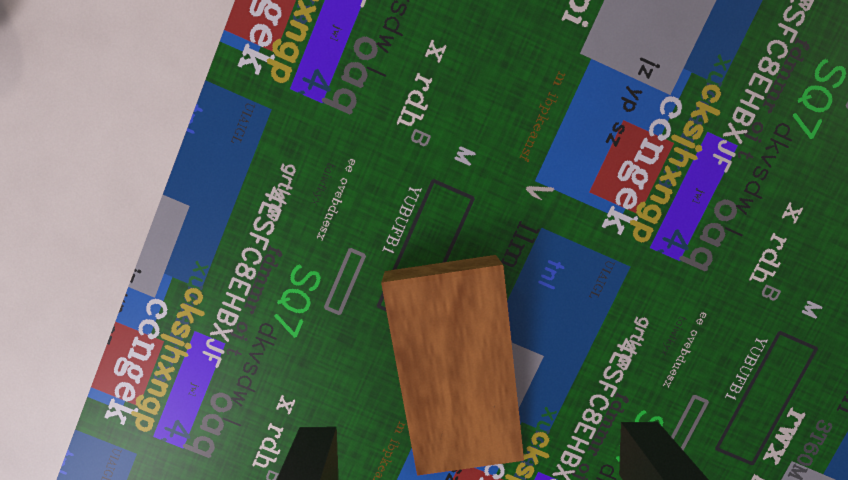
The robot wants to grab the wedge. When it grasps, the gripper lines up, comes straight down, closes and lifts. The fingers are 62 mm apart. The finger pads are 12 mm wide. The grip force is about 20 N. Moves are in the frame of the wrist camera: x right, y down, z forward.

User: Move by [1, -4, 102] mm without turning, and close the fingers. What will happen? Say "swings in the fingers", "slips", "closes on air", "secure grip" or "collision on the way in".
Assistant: secure grip
